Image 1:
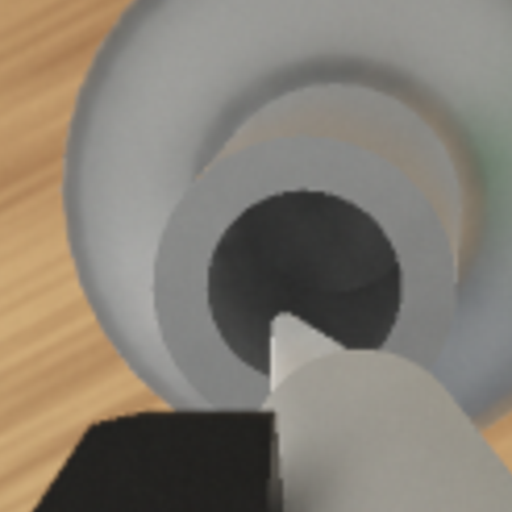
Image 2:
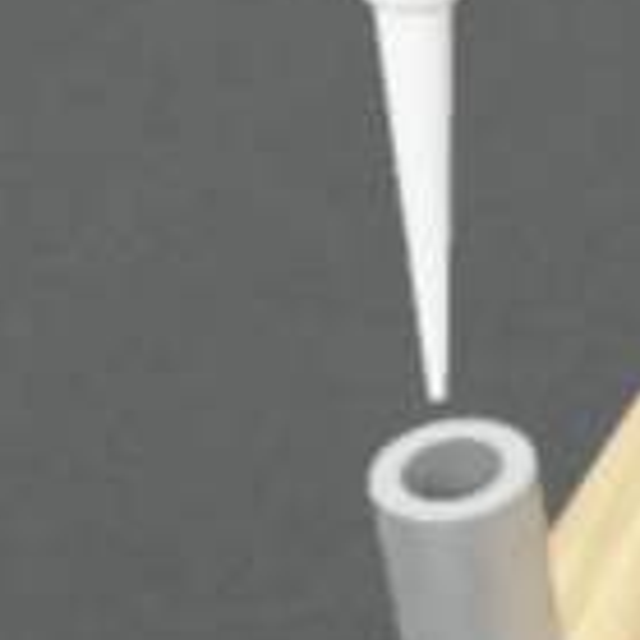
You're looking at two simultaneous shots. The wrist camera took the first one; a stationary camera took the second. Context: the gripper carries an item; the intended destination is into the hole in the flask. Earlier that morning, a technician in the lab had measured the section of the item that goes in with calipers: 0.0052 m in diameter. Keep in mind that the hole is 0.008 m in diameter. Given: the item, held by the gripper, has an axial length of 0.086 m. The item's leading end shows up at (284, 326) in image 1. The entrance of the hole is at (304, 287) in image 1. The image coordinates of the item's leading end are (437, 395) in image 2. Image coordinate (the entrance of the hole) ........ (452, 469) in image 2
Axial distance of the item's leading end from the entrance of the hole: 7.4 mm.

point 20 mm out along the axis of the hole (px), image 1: (277, 354)
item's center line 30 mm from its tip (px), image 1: (352, 447)
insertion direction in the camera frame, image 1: [0.00, -0.12, 0.99]
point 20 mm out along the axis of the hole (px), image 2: (410, 246)
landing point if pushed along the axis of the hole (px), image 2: (452, 475)
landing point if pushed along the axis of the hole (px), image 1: (294, 302)
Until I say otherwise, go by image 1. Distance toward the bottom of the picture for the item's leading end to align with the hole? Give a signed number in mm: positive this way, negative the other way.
-0.7
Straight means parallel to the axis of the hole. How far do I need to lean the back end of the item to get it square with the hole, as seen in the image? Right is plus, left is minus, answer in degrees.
-7.0°
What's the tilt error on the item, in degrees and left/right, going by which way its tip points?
7.0° left
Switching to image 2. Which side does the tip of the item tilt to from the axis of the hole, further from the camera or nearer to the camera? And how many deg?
nearer, 3.7°
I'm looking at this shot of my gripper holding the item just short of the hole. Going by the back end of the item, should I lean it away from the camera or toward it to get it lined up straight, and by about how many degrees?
Toward the camera, 3.7°
